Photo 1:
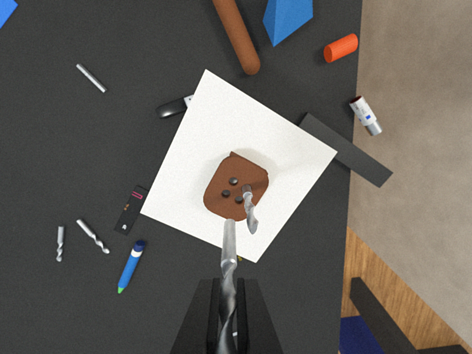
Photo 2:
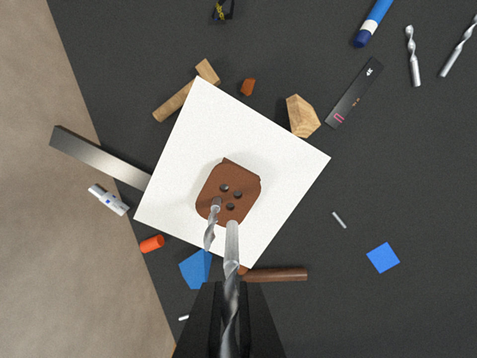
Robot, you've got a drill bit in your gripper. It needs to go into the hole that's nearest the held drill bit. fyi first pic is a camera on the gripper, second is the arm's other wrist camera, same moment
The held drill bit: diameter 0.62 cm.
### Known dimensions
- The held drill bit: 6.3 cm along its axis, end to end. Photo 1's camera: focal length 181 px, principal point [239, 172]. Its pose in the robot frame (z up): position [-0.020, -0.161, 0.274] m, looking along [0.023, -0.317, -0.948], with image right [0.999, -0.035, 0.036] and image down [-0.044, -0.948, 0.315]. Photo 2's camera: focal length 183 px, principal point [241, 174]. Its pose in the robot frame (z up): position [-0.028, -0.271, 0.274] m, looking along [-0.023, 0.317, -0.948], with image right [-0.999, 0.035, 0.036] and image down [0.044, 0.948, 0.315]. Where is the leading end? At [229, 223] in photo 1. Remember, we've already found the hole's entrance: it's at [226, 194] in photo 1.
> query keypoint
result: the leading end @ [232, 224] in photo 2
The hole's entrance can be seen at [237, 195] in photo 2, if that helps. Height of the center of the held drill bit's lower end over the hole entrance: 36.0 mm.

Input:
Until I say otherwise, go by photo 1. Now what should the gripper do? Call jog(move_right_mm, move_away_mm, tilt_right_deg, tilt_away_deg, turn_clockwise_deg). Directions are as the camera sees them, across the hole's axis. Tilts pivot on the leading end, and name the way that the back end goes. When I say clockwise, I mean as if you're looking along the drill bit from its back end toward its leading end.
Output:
jog(-3.1, 0.2, 0, 0, 0)
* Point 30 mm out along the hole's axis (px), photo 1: [224, 217]
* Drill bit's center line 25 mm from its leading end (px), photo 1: [229, 259]
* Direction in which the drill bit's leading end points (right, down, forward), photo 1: [-0.04, -0.32, 0.95]
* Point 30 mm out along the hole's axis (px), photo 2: [238, 218]
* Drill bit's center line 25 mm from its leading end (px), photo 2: [231, 260]
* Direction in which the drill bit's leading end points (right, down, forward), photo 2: [-0.04, -0.32, 0.95]
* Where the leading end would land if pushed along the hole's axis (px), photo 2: [233, 195]
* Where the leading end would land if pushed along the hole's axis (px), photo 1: [230, 194]
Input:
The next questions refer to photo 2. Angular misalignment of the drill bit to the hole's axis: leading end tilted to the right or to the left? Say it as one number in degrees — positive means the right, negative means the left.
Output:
0.0
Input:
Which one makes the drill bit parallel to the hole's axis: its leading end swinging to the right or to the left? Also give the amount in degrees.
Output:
0.0°
